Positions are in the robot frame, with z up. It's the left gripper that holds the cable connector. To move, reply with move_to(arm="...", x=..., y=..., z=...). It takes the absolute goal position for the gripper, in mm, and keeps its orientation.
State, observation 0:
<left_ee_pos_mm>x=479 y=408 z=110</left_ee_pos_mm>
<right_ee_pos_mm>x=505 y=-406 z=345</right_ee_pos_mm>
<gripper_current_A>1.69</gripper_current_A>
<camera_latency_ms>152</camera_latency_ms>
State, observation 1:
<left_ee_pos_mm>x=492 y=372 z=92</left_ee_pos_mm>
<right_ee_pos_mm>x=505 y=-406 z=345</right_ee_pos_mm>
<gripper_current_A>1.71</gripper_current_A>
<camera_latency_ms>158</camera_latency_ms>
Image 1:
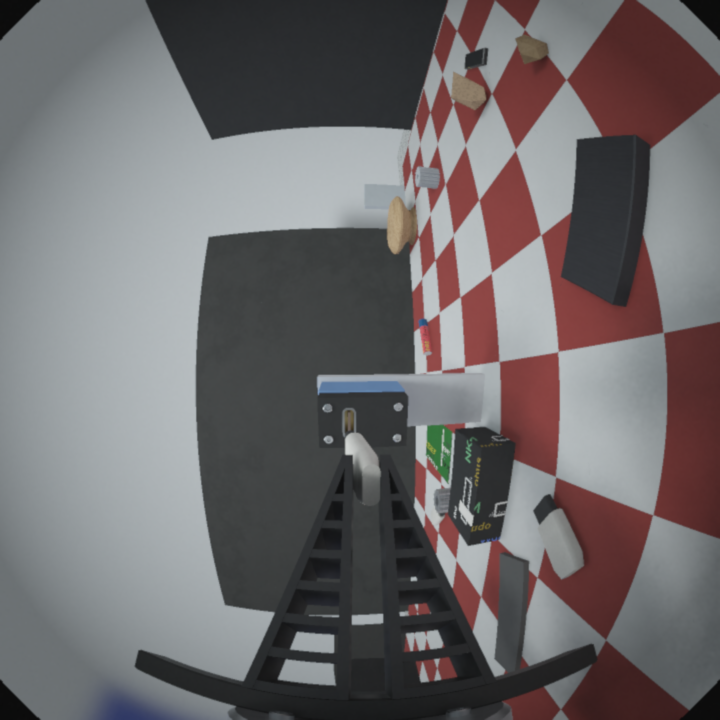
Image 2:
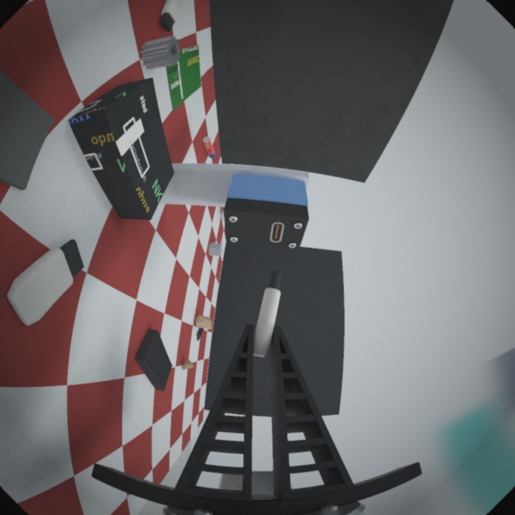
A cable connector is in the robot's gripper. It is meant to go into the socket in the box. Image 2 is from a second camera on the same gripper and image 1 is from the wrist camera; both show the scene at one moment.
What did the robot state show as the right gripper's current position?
x=505 y=-406 z=345
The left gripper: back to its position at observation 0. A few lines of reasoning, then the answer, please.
Now at x=492 y=372 z=92
Move by x=-13 y=36 z=18
x: 492 - 13 = 479
y: 372 + 36 = 408
z: 92 + 18 = 110
Final answer: move_to(arm="left", x=479, y=408, z=110)
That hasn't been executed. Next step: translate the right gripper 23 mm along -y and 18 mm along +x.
move_to(arm="right", x=523, y=-429, z=345)
